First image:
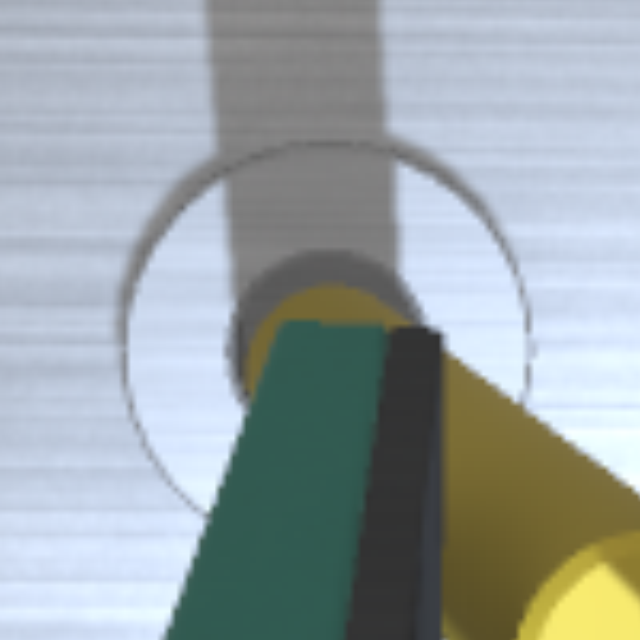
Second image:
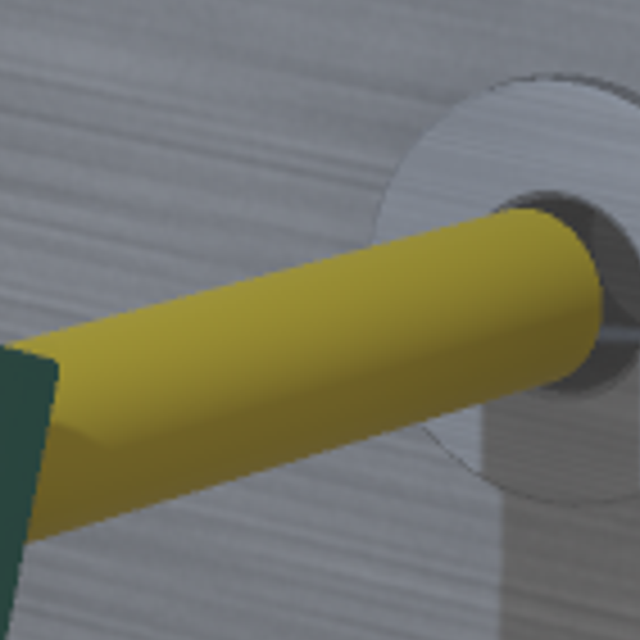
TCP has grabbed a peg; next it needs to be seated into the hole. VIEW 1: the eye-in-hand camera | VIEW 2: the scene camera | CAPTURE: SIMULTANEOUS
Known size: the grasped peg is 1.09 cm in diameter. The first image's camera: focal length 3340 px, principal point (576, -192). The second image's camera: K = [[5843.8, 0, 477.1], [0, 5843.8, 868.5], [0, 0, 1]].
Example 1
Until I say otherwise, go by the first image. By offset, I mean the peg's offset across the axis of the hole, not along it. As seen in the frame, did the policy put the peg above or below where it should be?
Below

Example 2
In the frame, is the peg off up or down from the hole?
down

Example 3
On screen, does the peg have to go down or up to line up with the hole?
Up

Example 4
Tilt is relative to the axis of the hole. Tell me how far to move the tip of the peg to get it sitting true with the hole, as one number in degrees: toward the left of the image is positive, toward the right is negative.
-9°
